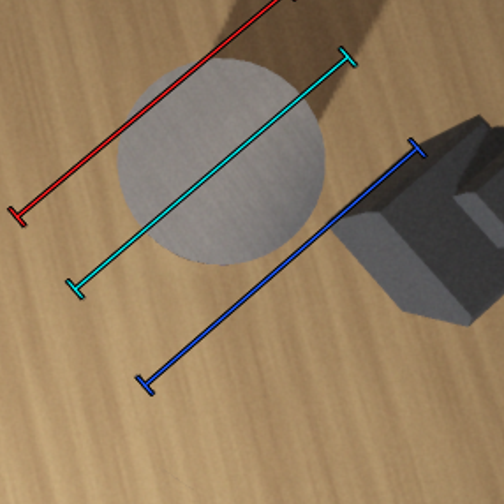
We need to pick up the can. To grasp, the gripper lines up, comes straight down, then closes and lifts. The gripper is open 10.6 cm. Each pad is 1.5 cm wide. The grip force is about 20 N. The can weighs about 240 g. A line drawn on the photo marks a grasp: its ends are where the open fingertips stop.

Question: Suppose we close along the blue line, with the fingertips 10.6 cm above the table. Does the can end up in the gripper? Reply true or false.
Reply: false
